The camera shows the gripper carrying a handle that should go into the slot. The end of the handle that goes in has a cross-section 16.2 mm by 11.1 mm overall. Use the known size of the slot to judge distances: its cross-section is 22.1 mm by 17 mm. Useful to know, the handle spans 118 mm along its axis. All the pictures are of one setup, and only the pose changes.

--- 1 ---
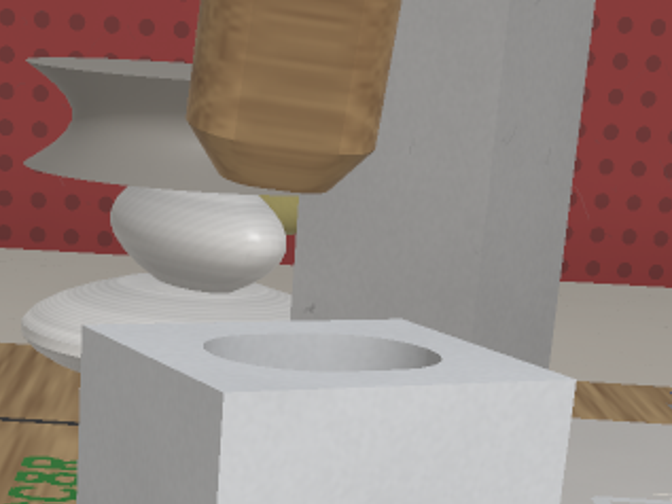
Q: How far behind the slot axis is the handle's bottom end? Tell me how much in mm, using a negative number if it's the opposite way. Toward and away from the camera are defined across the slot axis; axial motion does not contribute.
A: -3.1

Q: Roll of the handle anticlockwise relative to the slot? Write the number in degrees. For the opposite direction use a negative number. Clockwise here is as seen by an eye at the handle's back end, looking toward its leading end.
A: -22

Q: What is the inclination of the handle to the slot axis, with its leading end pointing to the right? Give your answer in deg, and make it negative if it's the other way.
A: -5

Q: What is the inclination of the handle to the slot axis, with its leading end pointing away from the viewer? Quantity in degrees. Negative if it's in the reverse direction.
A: 9
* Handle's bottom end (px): (273, 179)
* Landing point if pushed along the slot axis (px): (262, 353)

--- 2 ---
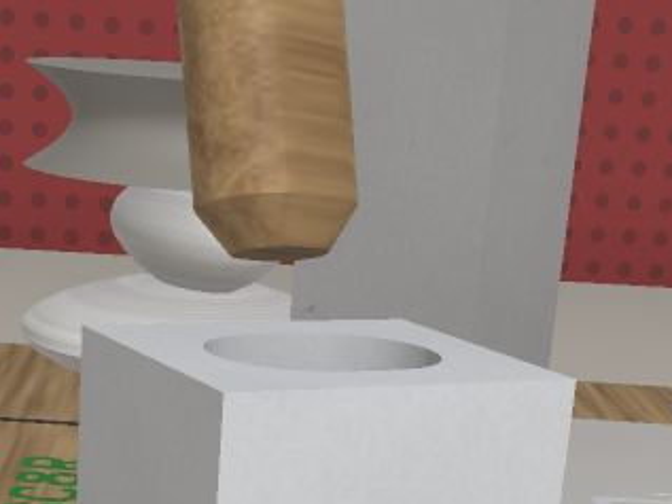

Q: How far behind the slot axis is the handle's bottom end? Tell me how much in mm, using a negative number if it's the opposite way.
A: 0.9

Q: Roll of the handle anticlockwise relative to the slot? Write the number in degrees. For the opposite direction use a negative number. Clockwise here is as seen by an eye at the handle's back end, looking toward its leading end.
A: 20

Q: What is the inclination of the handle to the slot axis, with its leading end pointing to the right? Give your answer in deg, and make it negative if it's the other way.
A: 9

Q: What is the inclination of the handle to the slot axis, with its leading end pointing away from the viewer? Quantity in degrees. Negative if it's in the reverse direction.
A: -16
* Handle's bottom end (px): (280, 254)
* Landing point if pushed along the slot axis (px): (273, 346)

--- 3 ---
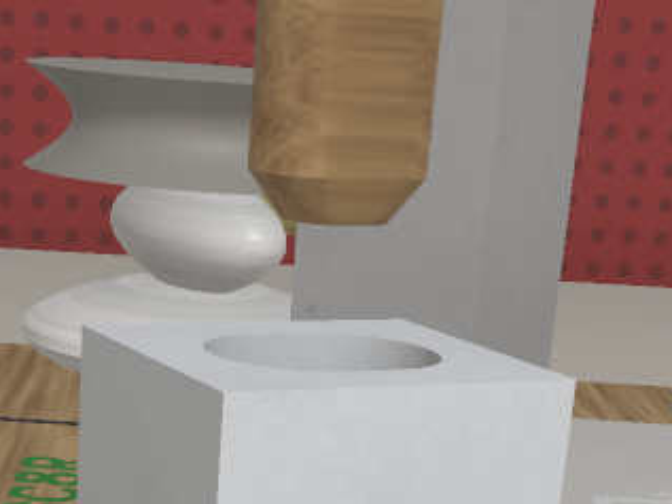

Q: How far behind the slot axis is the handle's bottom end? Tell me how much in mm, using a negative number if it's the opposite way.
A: 0.0

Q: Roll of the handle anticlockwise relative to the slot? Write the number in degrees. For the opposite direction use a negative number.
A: 0

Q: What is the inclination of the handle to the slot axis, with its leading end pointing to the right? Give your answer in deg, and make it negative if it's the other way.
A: 0

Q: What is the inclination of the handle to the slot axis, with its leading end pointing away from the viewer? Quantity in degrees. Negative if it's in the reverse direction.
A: 0
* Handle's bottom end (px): (333, 220)
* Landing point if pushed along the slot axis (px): (323, 351)

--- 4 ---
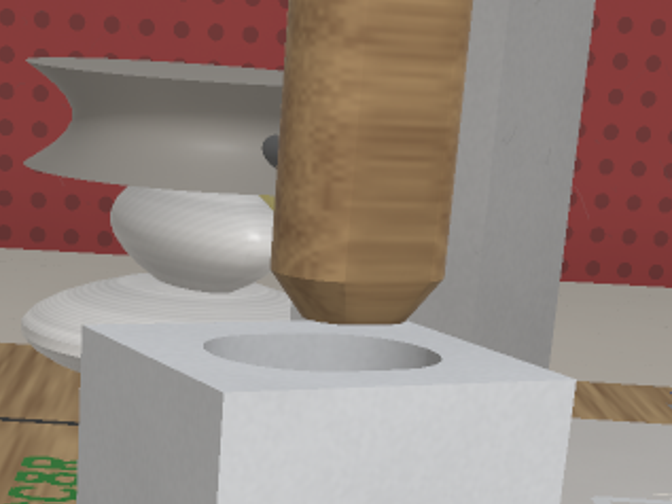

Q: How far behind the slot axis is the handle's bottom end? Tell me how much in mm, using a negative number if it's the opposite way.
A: 1.6

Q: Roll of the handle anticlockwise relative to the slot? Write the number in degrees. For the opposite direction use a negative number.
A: 0

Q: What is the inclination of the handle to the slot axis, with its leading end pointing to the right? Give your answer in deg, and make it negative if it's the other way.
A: 0

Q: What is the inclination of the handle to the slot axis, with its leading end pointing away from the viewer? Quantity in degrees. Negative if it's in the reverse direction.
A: 0
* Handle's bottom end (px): (353, 318)
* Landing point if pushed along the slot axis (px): (350, 350)

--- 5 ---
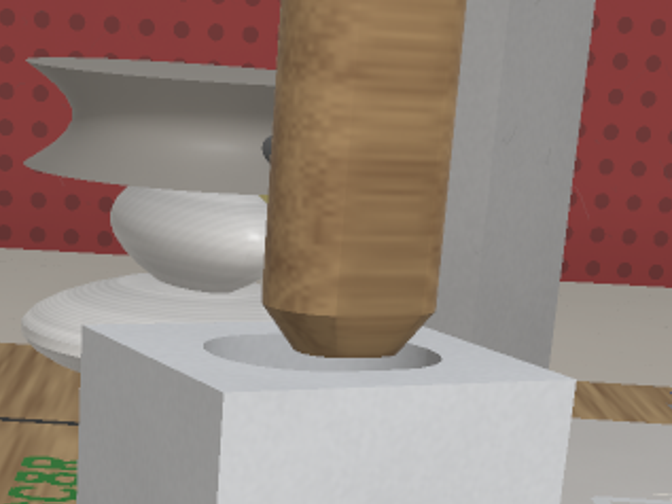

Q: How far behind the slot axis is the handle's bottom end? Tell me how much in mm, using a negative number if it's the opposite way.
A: 0.2

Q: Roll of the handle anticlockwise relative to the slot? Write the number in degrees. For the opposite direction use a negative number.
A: 0

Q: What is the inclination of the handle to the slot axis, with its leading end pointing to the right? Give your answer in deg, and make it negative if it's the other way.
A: 0

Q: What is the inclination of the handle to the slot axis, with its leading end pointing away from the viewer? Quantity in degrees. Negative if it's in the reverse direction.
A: 0
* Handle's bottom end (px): (345, 350)
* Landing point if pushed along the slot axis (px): (345, 352)
